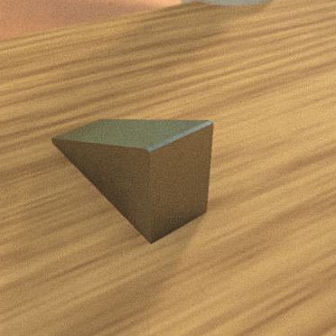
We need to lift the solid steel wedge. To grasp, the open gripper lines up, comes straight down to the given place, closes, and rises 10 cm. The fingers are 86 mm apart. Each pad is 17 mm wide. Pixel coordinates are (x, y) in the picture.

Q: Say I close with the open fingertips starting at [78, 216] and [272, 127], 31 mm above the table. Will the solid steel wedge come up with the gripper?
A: Yes.
